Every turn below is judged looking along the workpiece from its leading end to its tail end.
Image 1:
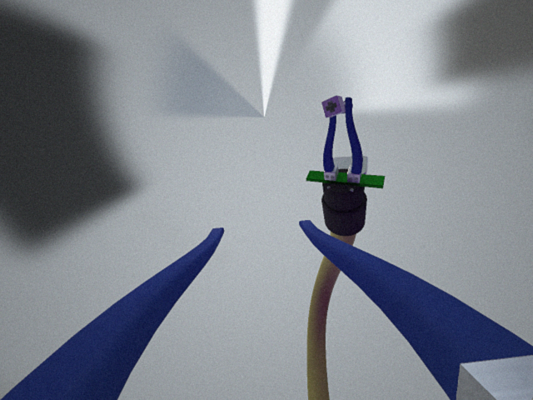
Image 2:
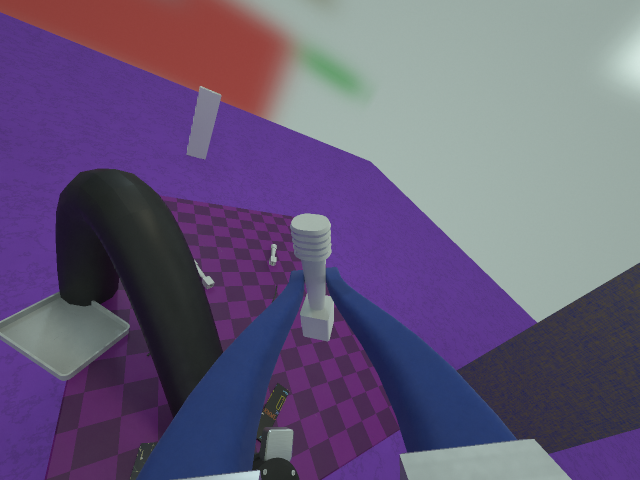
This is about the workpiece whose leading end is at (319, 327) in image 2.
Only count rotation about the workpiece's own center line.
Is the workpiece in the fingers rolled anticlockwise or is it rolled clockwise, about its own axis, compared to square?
anticlockwise
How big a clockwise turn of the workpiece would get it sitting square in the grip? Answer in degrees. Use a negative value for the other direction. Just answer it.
18
